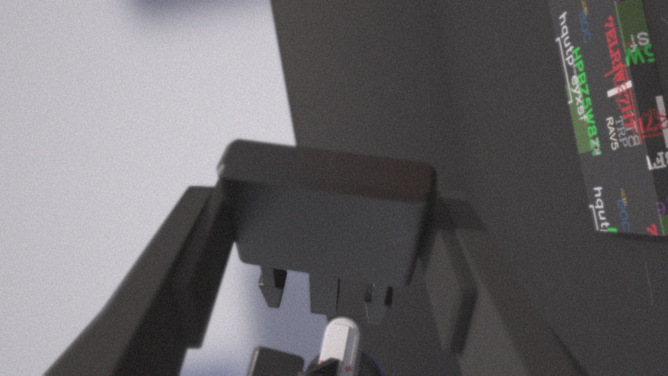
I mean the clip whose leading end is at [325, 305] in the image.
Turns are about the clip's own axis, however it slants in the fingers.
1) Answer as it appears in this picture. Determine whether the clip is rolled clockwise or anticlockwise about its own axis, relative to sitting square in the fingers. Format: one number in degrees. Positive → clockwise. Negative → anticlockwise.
9
